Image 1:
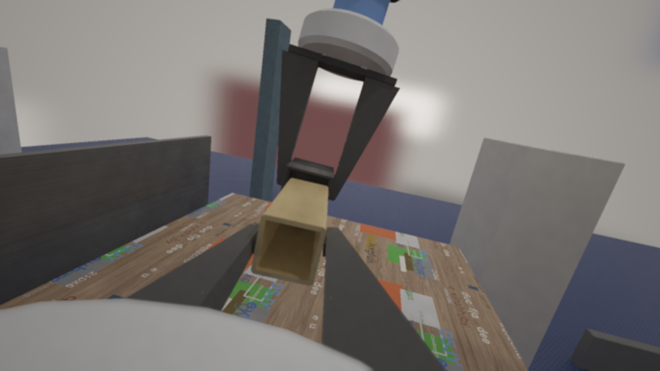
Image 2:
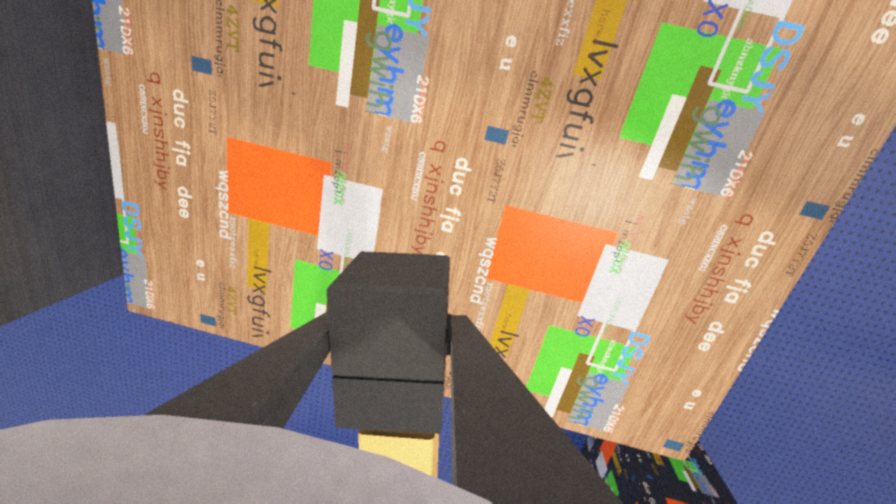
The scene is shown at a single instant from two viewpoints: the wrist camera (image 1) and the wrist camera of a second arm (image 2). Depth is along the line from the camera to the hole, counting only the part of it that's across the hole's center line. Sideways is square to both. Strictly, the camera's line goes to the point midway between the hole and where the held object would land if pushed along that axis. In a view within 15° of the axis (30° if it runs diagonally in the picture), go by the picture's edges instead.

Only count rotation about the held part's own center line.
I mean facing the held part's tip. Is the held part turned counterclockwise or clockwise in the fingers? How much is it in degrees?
11 degrees counterclockwise
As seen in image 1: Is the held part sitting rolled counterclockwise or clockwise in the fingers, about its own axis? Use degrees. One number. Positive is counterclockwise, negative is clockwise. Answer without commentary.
-11
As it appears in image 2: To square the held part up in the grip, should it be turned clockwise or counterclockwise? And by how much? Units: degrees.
11 degrees clockwise
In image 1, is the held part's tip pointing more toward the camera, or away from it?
away
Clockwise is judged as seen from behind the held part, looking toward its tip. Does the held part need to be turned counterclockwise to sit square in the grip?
yes
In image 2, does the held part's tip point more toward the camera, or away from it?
toward
